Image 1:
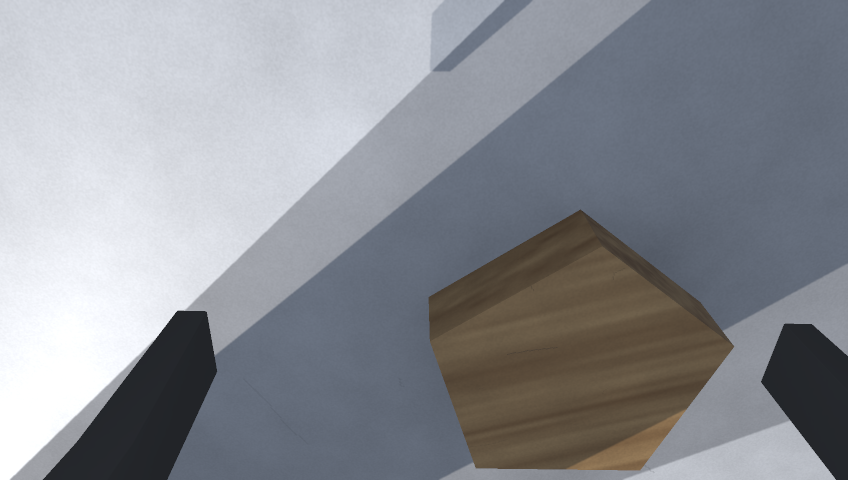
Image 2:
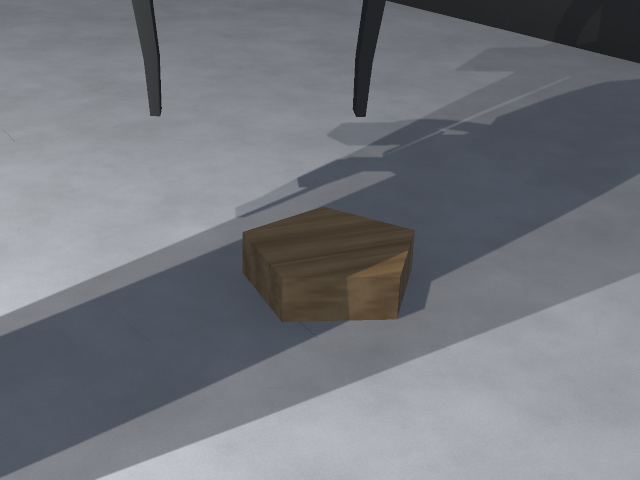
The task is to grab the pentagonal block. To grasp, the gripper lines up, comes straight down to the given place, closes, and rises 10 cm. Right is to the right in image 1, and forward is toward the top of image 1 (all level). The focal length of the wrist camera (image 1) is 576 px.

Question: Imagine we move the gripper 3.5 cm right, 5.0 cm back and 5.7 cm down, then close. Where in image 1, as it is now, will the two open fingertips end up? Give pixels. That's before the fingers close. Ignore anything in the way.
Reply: (419, 357) and (738, 363)

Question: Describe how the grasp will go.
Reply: It's held firmly, and lifts cleanly.

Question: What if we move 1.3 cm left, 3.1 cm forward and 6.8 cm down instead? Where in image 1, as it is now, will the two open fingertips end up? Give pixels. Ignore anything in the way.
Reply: (222, 69) and (608, 81)

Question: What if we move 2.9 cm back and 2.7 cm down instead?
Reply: (270, 369) and (675, 377)
